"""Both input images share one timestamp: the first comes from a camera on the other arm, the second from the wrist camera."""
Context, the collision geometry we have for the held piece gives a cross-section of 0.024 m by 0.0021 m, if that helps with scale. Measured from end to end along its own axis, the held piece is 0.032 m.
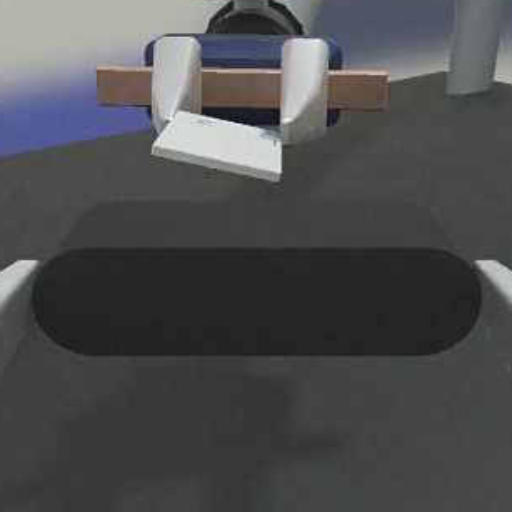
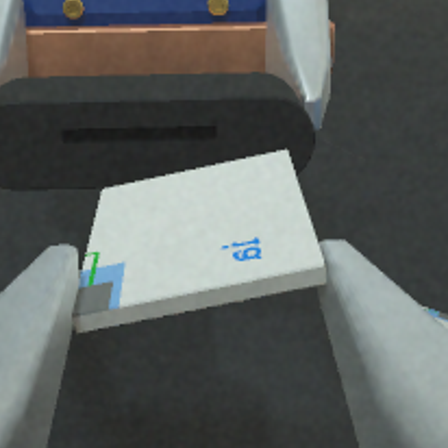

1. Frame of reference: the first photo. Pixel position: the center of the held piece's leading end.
(216, 164)
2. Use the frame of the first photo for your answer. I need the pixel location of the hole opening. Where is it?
(258, 238)
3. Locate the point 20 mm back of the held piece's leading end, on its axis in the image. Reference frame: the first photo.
(224, 138)
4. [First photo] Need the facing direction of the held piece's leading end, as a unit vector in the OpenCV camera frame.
[-0.03, 0.28, -0.96]
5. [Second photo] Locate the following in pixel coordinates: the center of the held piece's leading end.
(195, 176)
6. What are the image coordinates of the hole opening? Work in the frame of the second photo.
(139, 134)
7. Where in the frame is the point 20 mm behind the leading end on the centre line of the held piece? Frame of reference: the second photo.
(197, 244)
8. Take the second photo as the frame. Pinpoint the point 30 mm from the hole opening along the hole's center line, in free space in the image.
(134, 204)
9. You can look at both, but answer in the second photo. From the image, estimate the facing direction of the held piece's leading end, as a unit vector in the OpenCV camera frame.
[0.02, -0.30, 0.95]
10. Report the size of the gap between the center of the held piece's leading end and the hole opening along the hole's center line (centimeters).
2.76
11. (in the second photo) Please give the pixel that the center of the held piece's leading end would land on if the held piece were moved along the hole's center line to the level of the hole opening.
(188, 117)
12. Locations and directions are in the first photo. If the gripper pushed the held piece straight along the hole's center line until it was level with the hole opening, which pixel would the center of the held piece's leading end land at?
(205, 220)
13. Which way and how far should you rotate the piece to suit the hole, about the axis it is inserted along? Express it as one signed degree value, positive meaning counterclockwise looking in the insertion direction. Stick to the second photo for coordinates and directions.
-12.3°
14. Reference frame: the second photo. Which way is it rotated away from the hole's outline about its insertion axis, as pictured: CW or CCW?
CCW
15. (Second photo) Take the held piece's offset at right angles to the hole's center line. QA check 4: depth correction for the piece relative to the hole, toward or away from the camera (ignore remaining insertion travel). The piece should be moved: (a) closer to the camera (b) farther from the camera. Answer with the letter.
b
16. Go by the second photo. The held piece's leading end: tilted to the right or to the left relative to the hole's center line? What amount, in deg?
1.9° right
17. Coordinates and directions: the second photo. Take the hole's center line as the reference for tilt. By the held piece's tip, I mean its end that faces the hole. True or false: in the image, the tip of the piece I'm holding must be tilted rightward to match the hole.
False
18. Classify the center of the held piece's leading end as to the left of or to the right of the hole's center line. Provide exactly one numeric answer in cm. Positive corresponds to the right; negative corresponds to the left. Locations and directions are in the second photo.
0.78
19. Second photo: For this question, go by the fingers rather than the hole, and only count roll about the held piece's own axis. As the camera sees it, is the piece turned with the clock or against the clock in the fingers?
against
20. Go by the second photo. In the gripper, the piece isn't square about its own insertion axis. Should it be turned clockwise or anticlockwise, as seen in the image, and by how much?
clockwise, 11.6°
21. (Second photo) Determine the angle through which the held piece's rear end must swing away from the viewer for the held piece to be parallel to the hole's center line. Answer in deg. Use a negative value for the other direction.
-1.2
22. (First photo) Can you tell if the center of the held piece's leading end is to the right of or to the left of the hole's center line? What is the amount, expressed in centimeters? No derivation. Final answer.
0.80 cm left
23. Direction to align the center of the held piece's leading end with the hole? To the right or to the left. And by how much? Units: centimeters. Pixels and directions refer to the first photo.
0.80 cm right
